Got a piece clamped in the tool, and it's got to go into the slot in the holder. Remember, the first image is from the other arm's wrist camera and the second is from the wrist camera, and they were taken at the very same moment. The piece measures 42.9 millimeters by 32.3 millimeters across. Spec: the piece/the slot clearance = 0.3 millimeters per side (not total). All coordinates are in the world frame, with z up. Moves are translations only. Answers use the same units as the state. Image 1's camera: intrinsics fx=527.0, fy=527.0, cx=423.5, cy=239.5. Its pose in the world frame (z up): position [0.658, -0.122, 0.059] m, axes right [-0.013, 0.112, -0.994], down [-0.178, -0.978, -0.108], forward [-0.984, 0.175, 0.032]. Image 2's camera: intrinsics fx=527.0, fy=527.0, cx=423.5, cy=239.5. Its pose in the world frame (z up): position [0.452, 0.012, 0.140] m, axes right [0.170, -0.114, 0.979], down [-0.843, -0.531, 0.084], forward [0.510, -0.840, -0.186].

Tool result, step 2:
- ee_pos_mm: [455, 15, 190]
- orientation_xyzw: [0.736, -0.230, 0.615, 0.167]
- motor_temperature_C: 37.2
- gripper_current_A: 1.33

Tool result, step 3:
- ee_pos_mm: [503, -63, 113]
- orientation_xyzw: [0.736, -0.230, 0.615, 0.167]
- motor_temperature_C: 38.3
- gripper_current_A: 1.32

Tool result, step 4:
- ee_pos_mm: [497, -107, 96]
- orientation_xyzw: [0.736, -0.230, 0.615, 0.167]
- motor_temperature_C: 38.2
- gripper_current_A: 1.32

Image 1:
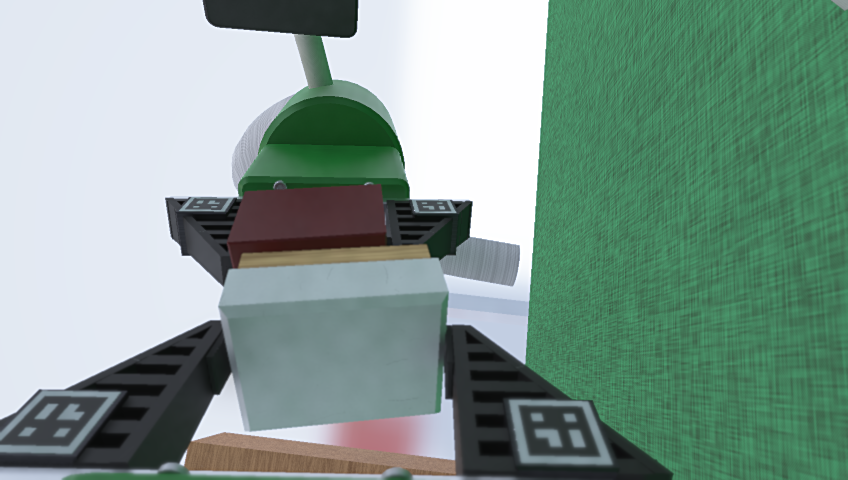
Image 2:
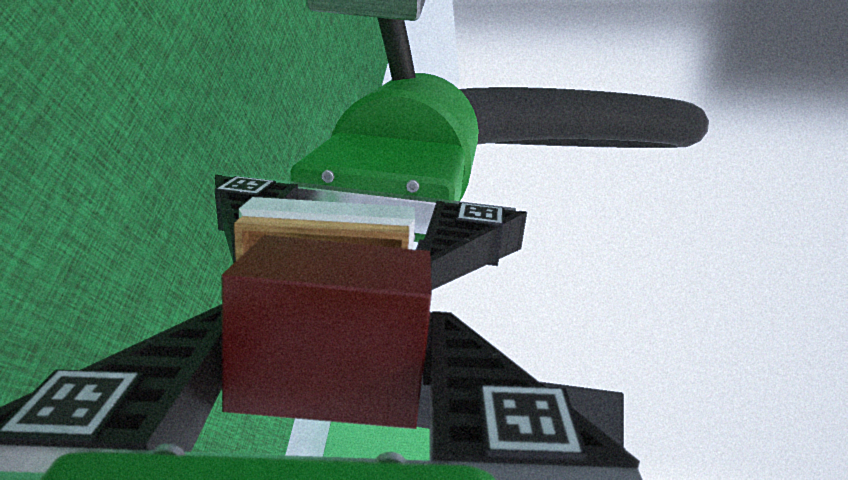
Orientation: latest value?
[0.736, -0.230, 0.615, 0.167]

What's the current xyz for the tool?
[497, -107, 96]

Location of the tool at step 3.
[503, -63, 113]
